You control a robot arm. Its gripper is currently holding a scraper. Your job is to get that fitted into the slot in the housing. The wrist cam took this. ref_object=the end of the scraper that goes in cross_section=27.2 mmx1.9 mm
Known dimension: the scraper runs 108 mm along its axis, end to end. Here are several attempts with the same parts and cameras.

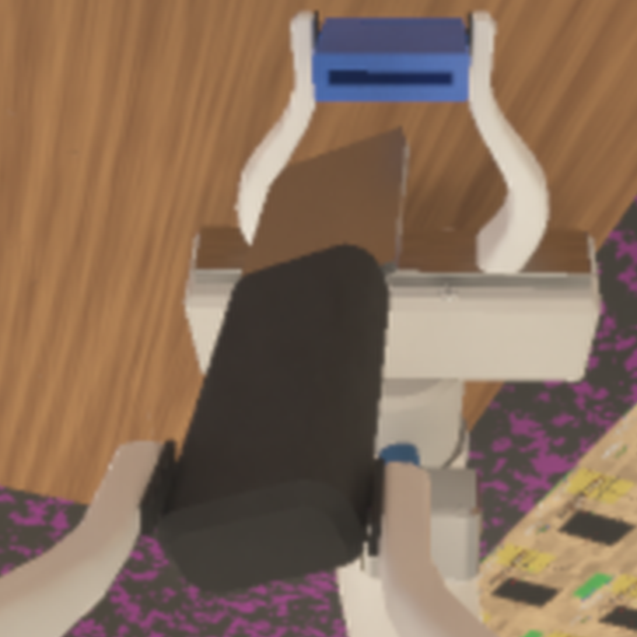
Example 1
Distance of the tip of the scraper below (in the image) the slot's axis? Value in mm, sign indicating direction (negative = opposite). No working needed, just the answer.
1.5
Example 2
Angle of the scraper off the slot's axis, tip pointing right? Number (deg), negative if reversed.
2
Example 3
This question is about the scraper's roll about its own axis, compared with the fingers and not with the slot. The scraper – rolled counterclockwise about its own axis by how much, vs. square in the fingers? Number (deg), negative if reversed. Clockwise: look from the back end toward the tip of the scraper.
25

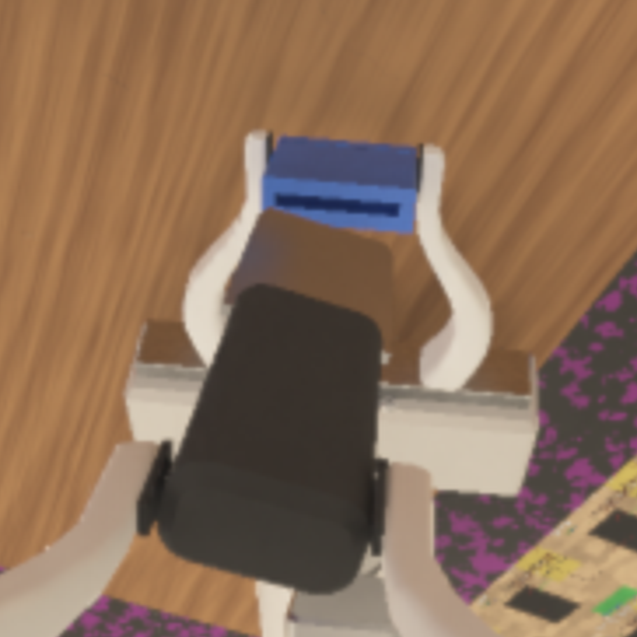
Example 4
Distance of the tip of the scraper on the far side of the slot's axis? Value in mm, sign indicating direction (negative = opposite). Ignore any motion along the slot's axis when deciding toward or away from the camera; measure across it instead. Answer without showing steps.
-5.4
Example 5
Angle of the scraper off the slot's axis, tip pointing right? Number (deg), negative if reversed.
0
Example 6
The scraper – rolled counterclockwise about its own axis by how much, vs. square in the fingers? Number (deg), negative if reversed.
-13

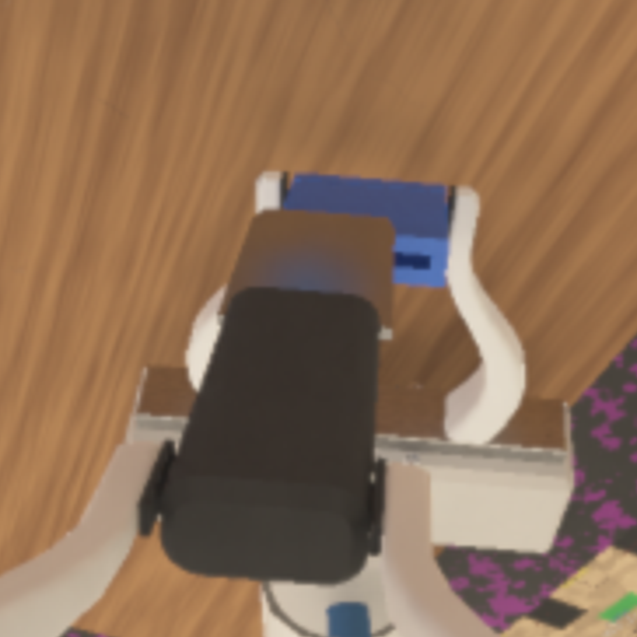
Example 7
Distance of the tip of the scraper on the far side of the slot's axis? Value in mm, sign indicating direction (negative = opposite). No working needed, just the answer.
-7.9
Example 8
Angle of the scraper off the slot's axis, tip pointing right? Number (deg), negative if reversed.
-1
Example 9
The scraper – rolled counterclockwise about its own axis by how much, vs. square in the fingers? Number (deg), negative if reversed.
0

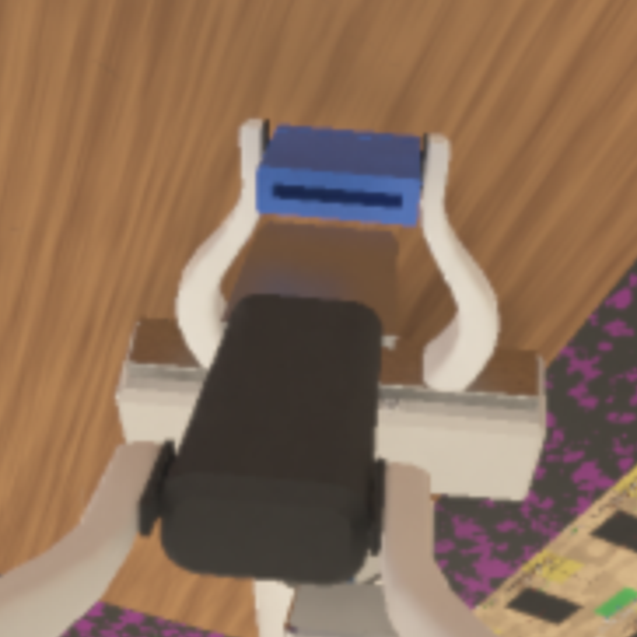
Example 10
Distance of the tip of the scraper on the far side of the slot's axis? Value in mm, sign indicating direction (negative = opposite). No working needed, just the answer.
0.0
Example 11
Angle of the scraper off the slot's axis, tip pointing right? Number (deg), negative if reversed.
0
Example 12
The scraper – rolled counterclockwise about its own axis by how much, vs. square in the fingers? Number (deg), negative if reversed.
0

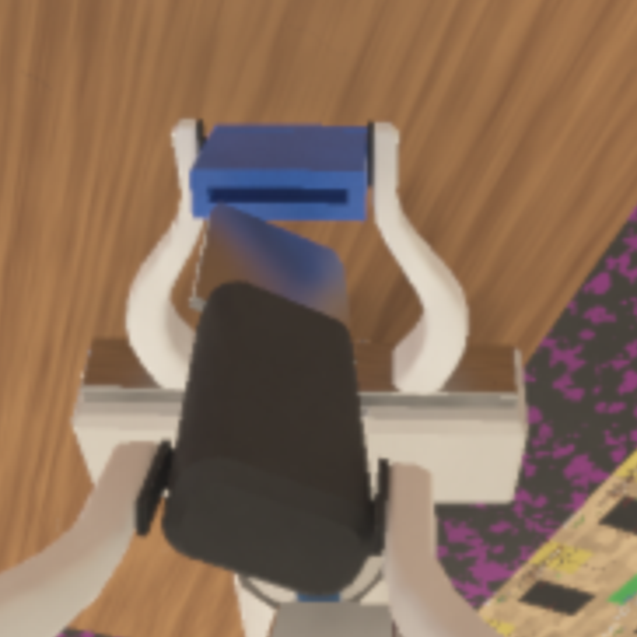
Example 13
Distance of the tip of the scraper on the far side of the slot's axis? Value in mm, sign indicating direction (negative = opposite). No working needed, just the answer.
4.4
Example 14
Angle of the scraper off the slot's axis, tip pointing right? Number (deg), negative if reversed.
-4
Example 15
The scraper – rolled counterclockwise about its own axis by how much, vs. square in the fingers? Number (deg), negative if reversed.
-21

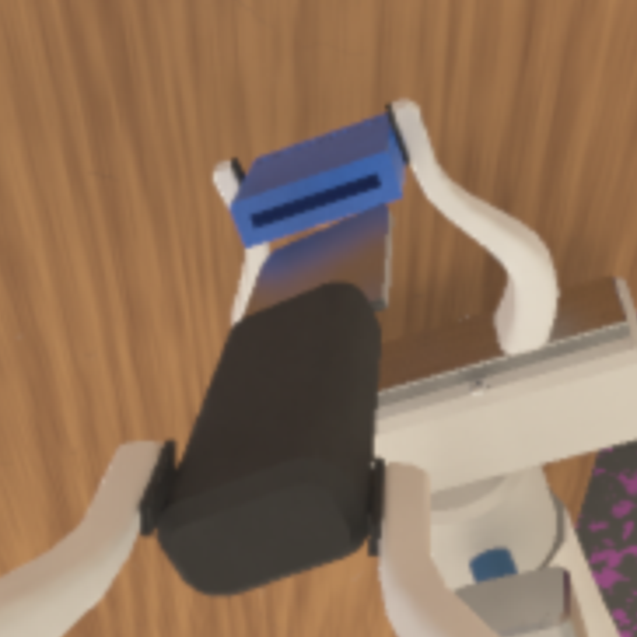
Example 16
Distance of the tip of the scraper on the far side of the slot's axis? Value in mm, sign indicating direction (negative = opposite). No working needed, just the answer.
0.5
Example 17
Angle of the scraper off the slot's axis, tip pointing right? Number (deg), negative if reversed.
-1
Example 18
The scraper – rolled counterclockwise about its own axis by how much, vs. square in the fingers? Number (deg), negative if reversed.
28

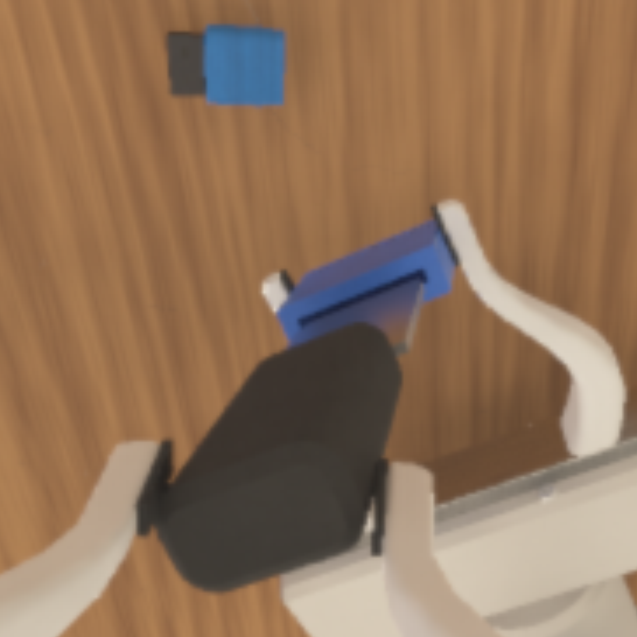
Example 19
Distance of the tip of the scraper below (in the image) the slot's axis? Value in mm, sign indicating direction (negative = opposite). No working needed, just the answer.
0.3
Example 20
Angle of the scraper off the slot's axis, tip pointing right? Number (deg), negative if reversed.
0
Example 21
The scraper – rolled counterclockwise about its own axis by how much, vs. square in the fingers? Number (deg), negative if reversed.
28

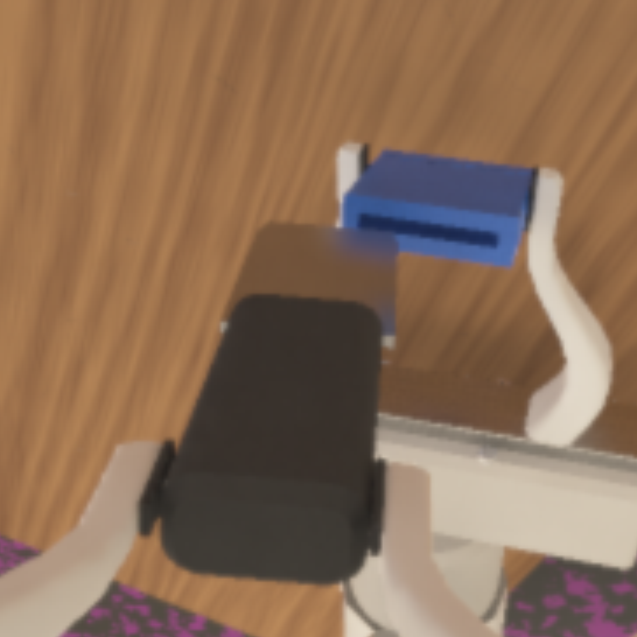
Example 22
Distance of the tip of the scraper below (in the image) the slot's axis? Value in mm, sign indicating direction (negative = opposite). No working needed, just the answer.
-0.5
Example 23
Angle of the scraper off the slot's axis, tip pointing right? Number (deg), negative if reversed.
-10
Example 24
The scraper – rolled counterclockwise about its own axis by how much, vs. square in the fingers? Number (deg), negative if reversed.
0
